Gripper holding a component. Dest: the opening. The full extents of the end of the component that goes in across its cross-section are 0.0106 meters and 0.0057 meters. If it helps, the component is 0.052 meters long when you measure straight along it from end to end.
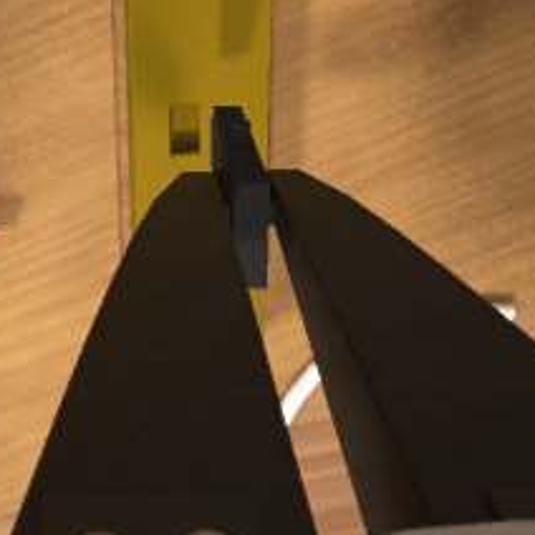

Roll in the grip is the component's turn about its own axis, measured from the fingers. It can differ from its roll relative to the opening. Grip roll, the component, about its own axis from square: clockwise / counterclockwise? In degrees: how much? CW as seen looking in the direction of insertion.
0°
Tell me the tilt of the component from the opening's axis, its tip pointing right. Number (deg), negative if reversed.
10
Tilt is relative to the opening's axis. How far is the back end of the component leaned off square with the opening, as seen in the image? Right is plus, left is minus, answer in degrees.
-10°
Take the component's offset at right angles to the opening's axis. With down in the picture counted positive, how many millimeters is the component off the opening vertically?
-4.5 mm
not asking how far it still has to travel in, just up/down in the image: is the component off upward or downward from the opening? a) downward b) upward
b
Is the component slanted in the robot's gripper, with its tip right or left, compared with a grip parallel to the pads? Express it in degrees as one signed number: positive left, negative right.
0
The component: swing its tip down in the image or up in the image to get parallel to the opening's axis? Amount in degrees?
Down, 1°
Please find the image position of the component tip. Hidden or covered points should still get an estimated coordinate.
(223, 140)
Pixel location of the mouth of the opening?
(186, 130)
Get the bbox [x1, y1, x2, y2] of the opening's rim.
[171, 104, 201, 155]
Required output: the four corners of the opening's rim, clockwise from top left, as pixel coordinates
(171, 106), (201, 104), (201, 153), (171, 155)
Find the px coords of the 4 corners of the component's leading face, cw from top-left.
(211, 118), (236, 117), (236, 162), (211, 163)
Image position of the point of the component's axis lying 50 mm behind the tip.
(249, 232)
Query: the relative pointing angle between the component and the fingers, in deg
0°
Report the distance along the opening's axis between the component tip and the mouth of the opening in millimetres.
23.7 mm
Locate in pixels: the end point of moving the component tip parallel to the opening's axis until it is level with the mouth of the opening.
(197, 111)
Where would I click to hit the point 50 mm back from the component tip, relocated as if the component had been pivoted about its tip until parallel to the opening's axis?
(301, 227)
